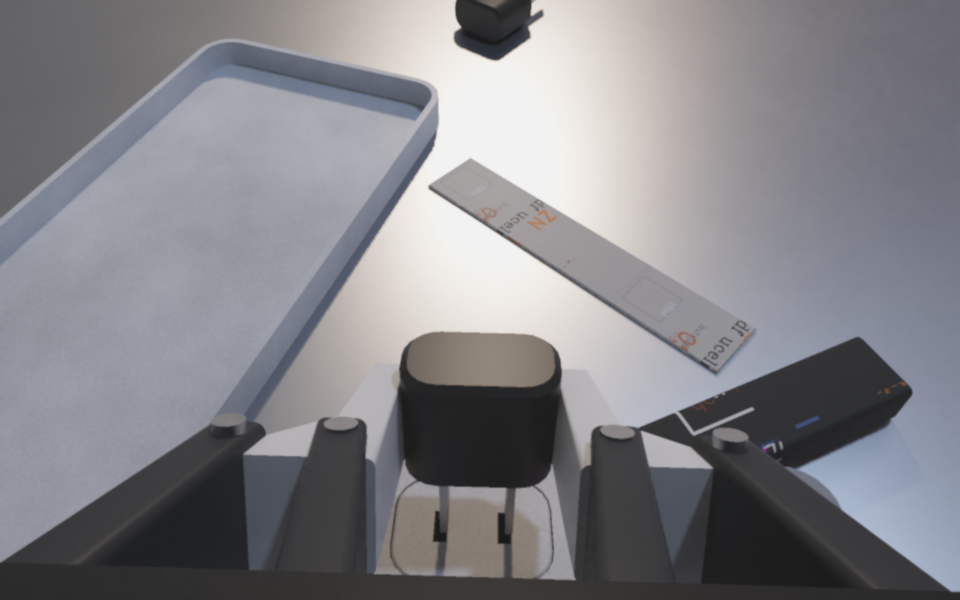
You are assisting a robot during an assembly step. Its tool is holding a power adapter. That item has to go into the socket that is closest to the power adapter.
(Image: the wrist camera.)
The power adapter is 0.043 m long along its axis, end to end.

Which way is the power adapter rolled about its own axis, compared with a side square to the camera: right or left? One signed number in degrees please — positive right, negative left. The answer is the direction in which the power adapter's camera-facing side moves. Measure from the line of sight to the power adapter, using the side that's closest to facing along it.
0

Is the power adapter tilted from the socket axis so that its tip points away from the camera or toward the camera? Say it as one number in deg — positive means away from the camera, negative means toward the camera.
2

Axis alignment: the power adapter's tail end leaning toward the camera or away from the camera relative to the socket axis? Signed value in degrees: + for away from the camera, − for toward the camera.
-2

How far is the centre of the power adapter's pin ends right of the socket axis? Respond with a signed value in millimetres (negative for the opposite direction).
0.8

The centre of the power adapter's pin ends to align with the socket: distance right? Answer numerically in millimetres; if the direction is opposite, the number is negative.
-0.8

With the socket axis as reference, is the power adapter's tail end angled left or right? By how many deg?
0 degrees

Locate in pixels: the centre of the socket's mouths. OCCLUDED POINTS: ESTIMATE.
(472,527)

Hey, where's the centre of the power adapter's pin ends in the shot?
(476,521)

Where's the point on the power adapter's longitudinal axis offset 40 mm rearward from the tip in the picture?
(480,372)

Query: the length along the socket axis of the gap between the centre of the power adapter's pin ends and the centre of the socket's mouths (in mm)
1.3 mm

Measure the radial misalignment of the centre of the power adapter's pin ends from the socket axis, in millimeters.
0.9 mm
